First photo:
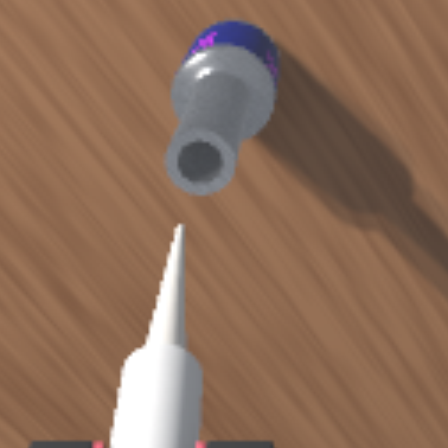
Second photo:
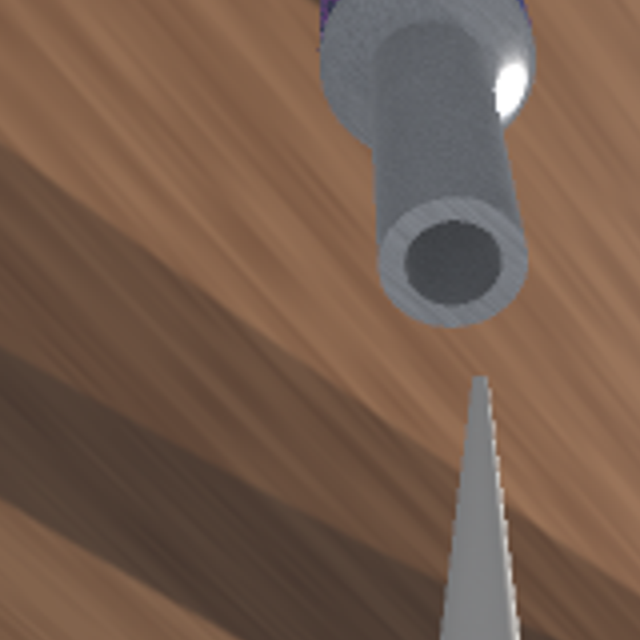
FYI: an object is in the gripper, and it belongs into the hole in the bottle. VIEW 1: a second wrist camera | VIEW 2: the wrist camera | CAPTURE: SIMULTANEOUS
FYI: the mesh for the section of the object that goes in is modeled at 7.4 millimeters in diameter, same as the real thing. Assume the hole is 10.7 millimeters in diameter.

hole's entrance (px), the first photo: (200, 162)
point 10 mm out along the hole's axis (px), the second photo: (459, 312)
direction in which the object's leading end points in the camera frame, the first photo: [0.00, -0.63, 0.78]
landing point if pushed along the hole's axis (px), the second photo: (459, 235)
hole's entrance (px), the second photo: (453, 263)
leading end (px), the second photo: (480, 381)
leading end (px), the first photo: (180, 227)
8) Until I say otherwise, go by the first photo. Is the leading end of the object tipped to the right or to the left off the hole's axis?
left
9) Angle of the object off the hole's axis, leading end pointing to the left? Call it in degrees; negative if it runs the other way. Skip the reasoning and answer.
5
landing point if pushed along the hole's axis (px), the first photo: (197, 176)
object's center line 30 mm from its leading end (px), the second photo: (480, 582)
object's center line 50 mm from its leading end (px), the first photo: (162, 376)
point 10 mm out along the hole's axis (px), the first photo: (194, 178)
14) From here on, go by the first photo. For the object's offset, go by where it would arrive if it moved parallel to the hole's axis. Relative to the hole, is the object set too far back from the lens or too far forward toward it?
Too far back from the lens, 3.6 mm.
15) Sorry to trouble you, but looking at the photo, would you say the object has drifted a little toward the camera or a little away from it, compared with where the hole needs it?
away
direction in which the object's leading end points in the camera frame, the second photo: [0.00, -0.50, 0.87]
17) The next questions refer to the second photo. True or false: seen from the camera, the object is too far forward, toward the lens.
True
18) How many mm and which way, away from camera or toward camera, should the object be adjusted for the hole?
3.4 mm away from the camera.
